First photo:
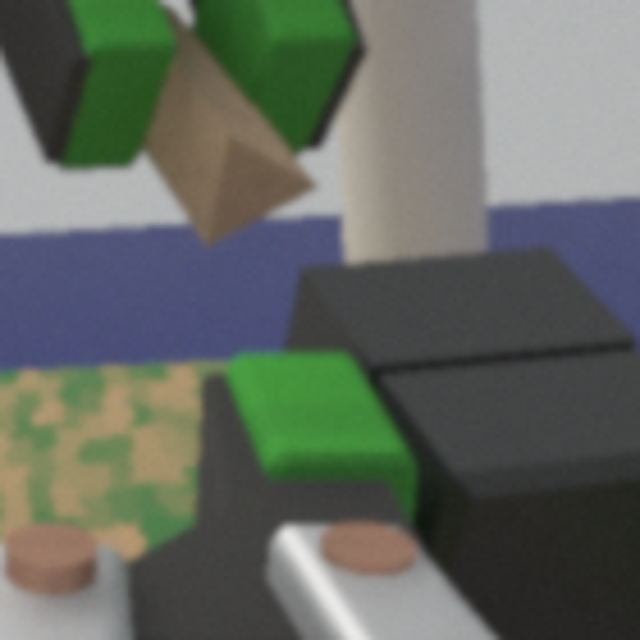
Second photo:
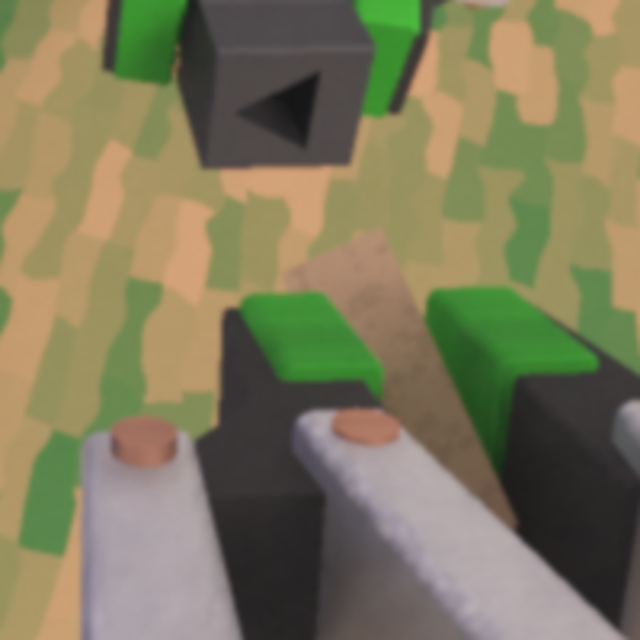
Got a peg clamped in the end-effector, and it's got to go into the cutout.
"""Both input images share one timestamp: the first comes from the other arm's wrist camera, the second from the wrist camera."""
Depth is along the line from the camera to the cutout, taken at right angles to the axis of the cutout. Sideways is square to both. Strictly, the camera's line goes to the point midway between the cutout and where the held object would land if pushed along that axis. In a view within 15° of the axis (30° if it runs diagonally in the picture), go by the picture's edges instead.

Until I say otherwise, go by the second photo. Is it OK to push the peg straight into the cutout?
No. Shift the peg 0.9 mm right and 2.0 mm closer to the camera. Then slide it straight in.
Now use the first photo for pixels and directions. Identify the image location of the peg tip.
(251, 190)
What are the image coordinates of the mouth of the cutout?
(398, 354)
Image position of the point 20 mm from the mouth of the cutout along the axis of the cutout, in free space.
(291, 215)
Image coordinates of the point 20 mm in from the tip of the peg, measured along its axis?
(174, 87)
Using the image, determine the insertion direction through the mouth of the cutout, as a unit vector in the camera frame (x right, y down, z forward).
[0.23, 0.58, -0.78]
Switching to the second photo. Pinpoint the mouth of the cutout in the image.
(286, 111)
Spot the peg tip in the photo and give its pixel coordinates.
(341, 270)
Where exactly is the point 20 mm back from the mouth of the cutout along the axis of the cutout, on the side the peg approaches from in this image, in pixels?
(326, 209)
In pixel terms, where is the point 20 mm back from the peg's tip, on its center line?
(397, 408)
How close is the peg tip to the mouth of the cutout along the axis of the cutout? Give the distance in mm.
27.8 mm
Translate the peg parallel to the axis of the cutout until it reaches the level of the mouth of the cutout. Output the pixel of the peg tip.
(284, 126)
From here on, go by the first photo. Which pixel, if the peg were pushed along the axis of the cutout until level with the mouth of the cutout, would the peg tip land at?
(391, 378)
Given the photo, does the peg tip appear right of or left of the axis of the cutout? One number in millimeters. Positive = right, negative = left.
-1.4
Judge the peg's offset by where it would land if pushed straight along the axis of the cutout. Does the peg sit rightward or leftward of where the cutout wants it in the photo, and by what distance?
Leftward, 1.4 mm
